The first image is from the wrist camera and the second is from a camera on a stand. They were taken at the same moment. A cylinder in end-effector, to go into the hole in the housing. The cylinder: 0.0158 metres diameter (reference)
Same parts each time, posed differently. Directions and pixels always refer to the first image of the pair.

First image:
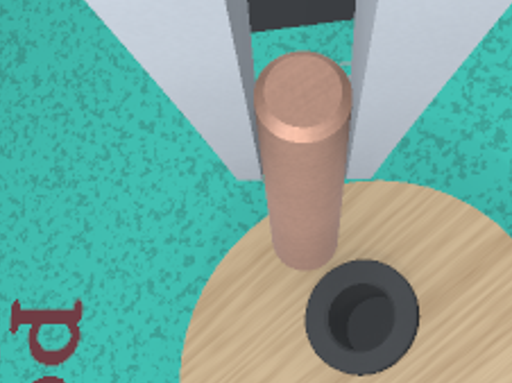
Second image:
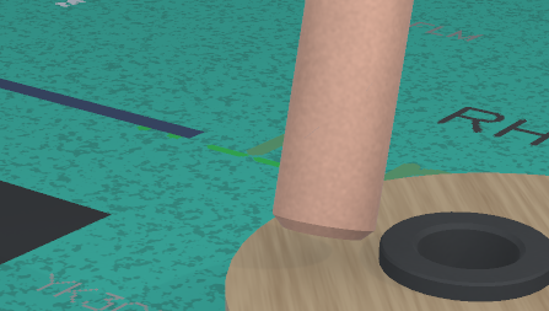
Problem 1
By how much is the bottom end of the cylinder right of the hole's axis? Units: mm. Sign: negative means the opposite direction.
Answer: -13

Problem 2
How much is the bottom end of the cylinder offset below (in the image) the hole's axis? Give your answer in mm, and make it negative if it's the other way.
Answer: -19

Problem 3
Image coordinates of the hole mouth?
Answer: (359, 315)

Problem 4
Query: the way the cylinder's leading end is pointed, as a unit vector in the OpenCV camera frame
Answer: [-0.01, 0.19, 0.98]

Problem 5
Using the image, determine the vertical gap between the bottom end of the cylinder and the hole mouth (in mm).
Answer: 2 mm

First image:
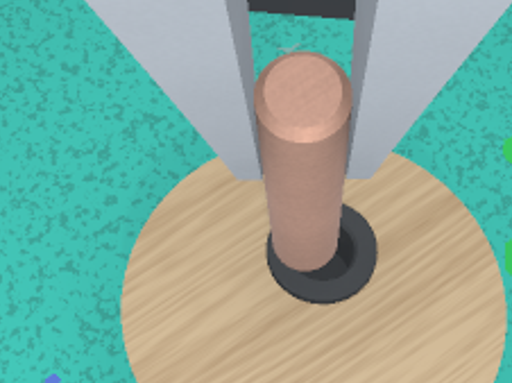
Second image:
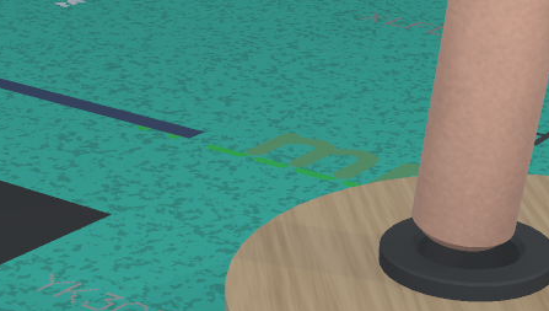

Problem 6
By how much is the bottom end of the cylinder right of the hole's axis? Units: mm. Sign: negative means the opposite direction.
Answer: -4

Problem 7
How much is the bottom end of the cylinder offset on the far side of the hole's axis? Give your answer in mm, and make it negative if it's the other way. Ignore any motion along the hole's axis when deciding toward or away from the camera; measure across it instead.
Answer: -1

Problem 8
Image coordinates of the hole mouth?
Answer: (322, 248)

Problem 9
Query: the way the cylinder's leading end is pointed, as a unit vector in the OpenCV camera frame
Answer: [-0.01, 0.19, 0.98]

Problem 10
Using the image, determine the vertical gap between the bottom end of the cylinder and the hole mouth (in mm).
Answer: 4 mm

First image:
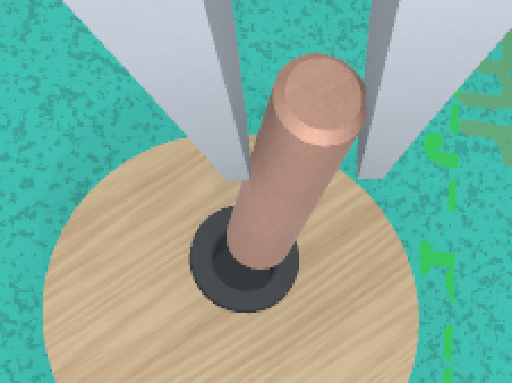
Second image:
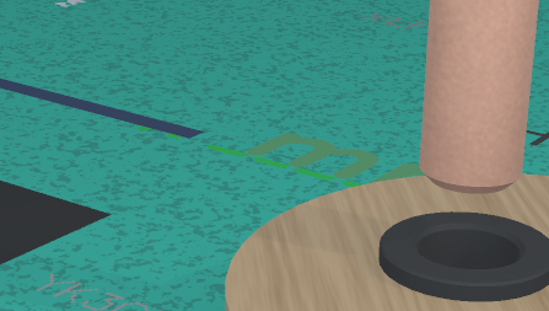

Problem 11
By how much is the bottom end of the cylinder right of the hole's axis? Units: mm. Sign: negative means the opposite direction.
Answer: 1

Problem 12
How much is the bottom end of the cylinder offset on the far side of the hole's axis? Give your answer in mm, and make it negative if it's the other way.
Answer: 2

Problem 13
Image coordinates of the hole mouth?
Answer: (245, 257)

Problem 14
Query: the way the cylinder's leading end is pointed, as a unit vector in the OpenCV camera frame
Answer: [-0.21, 0.18, 0.96]

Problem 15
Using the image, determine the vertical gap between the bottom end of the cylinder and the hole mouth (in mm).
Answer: 10 mm
